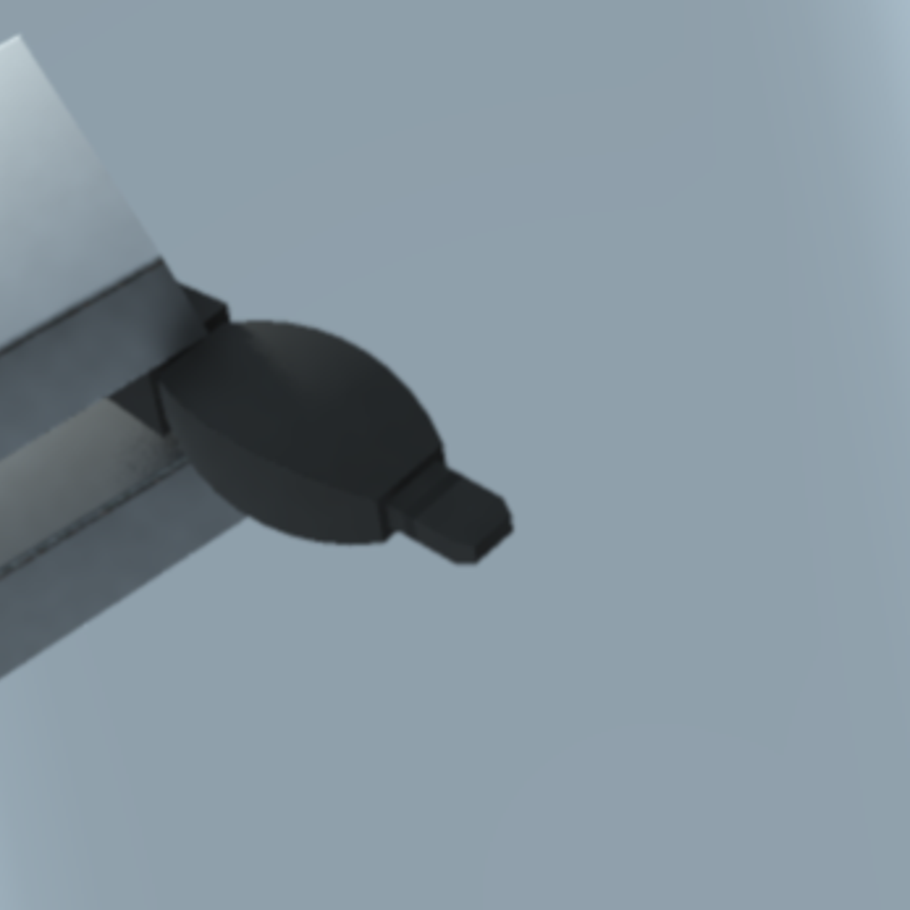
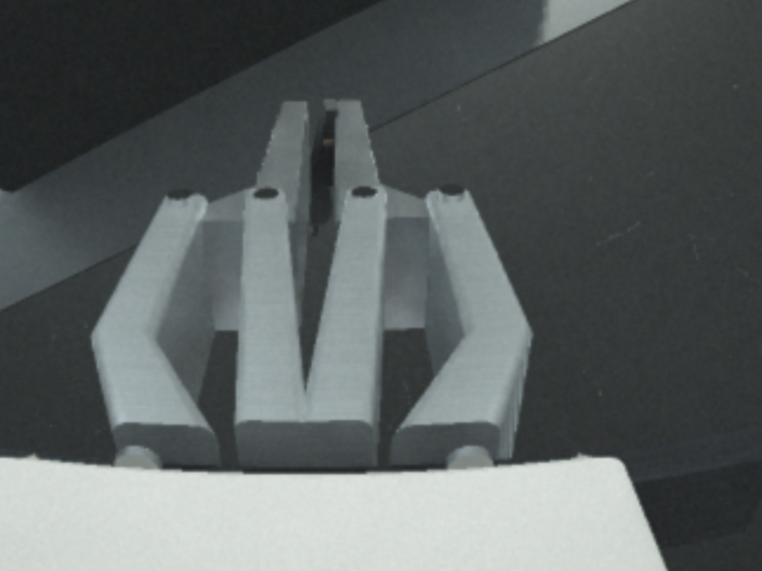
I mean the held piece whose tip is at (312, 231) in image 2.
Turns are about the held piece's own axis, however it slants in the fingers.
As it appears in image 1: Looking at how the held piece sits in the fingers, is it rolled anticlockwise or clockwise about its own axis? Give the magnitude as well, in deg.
clockwise, 12°
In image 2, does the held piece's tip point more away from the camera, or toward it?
away
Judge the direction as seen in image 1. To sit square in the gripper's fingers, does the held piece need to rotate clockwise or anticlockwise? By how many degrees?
anticlockwise, 12°
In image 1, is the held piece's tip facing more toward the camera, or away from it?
toward
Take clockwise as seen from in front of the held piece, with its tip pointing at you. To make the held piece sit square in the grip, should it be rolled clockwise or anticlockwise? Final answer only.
anticlockwise
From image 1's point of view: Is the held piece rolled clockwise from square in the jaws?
yes
